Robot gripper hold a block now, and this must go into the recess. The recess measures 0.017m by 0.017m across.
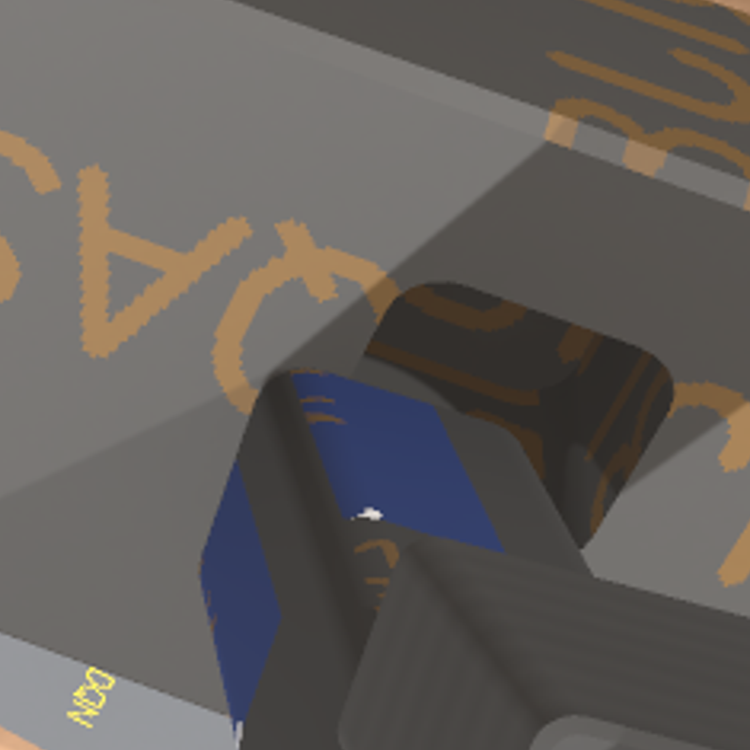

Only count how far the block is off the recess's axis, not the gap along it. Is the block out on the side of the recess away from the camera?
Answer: Yes
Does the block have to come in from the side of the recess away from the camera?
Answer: Yes
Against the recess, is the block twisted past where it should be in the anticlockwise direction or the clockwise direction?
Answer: anticlockwise
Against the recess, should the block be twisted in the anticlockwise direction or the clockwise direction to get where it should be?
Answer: clockwise
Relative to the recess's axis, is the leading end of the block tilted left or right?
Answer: Left
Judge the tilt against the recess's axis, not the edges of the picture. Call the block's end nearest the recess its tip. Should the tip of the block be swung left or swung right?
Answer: It should be swung right.
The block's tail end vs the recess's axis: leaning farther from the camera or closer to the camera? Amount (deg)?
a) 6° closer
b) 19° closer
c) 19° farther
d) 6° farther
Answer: b
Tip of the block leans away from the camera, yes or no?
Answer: Yes
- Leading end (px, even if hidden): [360, 518]
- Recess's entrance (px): [490, 424]
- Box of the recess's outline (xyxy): [296, 265, 695, 577]
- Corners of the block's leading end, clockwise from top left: [276, 364], [527, 441], [443, 670], [197, 593]
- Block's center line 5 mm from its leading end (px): [371, 547]
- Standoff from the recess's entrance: 3 mm
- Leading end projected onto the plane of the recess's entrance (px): [360, 489]
